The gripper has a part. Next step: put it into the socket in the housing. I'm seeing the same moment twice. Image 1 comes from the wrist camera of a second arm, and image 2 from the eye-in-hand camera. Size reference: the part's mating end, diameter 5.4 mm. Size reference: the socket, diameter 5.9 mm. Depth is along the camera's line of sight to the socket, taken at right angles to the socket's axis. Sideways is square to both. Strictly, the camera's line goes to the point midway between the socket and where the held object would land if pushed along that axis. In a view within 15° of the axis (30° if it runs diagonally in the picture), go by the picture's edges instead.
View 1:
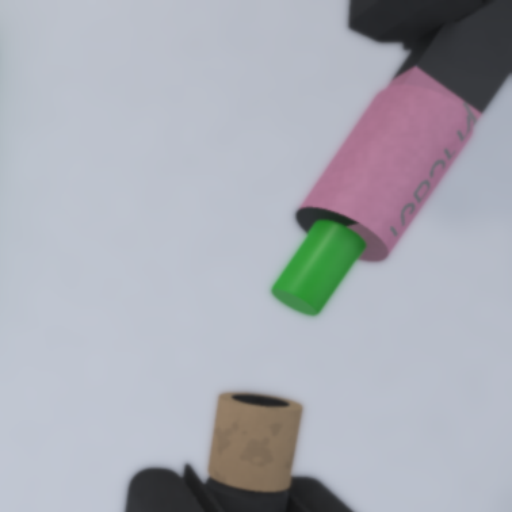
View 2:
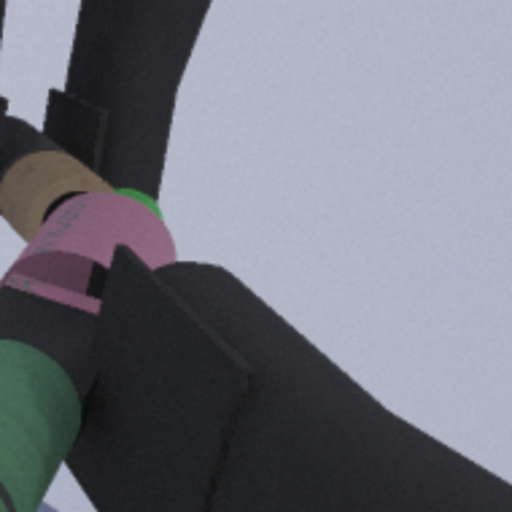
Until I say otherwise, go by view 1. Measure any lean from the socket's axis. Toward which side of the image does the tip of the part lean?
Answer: Left
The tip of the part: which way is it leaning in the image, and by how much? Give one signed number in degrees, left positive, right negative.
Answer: 23.7°
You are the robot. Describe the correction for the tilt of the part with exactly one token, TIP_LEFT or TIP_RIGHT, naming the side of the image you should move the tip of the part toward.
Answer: TIP_RIGHT
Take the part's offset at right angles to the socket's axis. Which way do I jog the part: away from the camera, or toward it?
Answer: away
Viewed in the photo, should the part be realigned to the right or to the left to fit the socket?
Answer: Left
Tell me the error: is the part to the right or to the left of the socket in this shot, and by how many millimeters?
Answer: To the right, 1.6 millimeters
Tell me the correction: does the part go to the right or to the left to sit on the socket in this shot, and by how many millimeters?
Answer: To the left, 1.6 millimeters
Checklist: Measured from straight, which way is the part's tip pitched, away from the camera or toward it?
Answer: The tip is pitched 19.8° toward the camera.
